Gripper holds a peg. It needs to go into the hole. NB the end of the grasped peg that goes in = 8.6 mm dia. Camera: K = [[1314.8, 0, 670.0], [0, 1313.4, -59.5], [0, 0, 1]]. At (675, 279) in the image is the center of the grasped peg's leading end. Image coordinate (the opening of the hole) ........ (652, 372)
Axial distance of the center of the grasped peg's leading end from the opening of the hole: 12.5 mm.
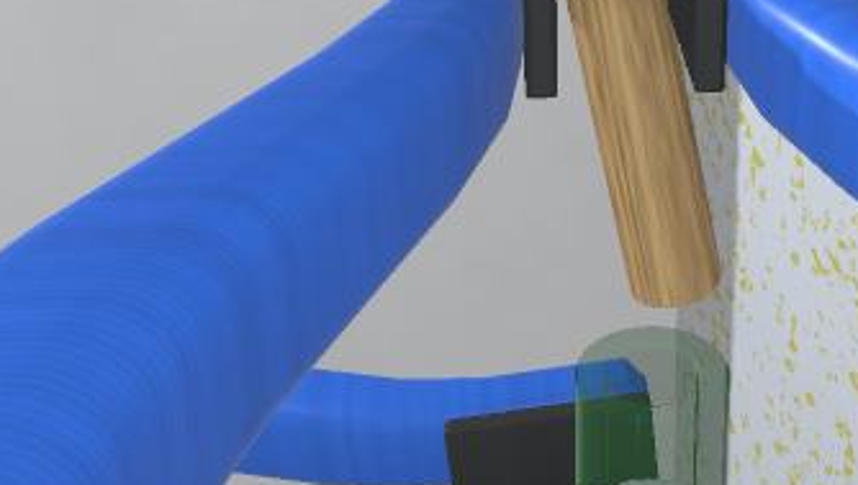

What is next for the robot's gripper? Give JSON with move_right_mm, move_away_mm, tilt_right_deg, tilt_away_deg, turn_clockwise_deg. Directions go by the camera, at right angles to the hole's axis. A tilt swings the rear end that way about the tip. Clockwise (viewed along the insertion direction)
{"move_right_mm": -2.0, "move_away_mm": 3.0, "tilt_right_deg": 11, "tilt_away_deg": 2, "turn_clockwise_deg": 0}
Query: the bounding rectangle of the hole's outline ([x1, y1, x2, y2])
[606, 344, 699, 402]
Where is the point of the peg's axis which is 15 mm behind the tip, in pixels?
(646, 137)
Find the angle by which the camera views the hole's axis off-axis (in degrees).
53 deg
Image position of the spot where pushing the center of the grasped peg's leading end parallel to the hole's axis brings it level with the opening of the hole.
(672, 393)
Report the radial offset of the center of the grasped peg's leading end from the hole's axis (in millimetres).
3.6 mm
